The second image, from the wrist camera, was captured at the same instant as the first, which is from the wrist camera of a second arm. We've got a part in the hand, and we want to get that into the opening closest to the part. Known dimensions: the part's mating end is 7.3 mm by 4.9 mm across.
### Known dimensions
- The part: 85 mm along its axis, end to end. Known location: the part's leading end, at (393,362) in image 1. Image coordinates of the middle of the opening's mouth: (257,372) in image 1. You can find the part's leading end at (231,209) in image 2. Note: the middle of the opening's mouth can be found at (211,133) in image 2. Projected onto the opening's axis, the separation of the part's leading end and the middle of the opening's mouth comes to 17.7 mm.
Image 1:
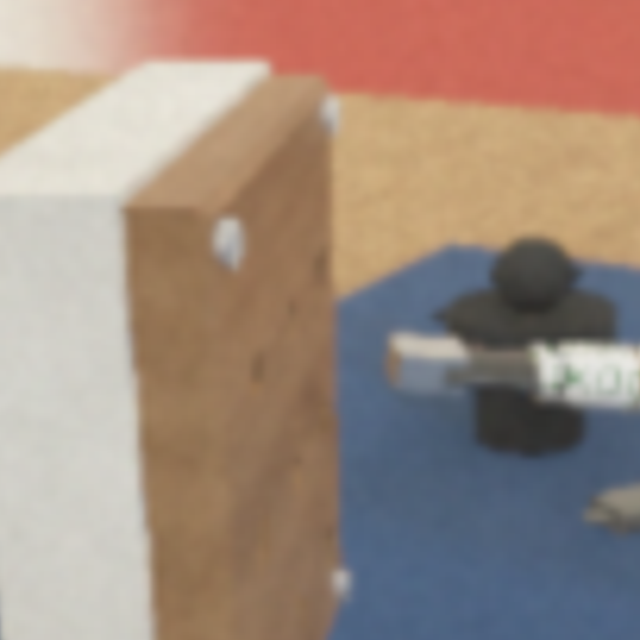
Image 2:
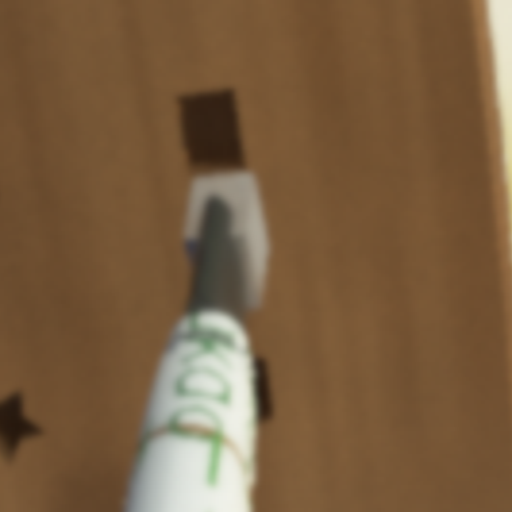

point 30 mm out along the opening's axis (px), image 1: (484,379)
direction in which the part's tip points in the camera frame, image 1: [-0.98, -0.04, -0.22]
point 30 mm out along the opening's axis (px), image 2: (219,208)
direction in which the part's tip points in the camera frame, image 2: [0.15, -0.71, 0.69]
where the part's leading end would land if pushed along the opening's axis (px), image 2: (225,165)
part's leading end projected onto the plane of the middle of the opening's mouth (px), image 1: (262,358)
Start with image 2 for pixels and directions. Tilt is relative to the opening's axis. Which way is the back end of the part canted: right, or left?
It's canted left.
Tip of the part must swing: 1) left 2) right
1
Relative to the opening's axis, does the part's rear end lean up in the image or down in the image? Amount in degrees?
20.5° down
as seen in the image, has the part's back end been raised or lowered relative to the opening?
it's been lowered.
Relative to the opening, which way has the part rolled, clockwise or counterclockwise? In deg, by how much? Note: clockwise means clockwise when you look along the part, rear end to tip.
1.3° counterclockwise
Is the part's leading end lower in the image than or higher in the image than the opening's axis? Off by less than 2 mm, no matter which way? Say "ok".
lower
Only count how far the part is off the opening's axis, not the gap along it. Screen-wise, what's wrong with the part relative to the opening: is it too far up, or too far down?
It's too far down on the screen.
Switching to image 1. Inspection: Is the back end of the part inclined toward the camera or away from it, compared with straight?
The back end is inclined 21.2° away from the camera.
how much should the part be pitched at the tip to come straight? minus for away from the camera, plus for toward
-21.2°
